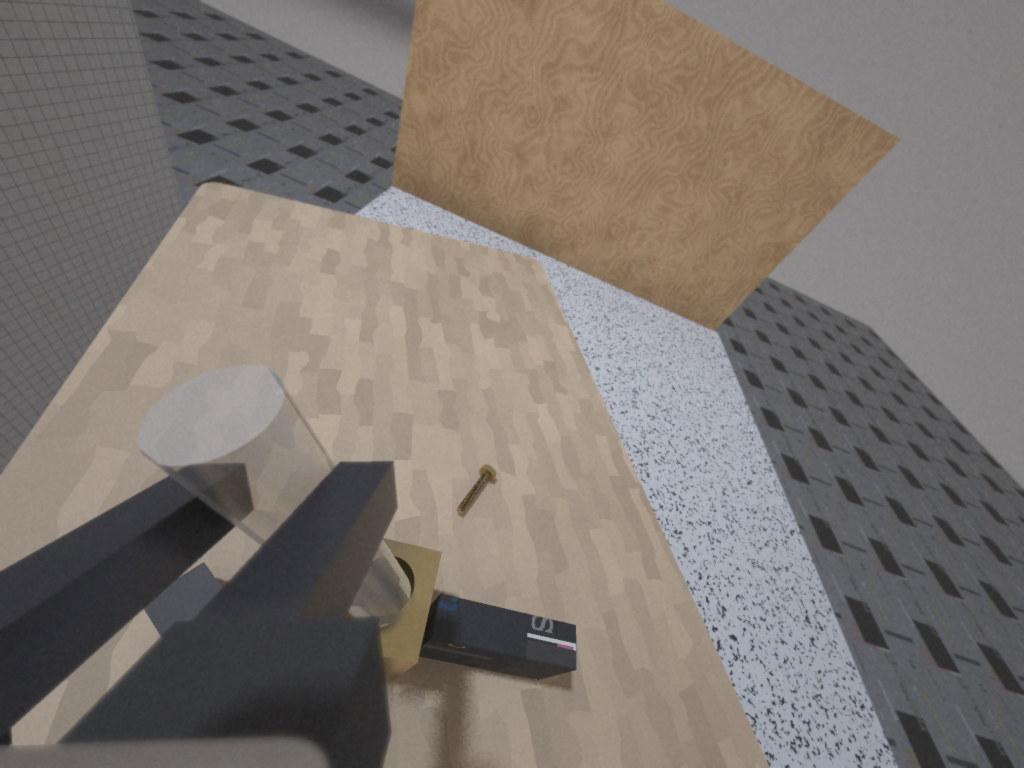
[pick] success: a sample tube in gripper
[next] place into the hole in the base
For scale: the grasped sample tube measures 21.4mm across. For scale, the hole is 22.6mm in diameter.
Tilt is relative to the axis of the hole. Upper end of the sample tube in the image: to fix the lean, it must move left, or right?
right
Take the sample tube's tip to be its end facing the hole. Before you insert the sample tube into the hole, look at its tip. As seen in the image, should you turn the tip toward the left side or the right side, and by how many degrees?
The left side, 20.1 degrees
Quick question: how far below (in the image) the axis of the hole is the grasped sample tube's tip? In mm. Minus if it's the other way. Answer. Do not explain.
5.4
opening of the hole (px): (386, 584)
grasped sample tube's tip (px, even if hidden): (383, 596)
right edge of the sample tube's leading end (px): (408, 596)
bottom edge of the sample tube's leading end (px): (377, 625)
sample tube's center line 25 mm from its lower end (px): (366, 577)
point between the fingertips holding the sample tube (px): (300, 482)
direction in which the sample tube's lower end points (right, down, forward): [-0.01, 0.68, 0.73]
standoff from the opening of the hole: 3.5 mm
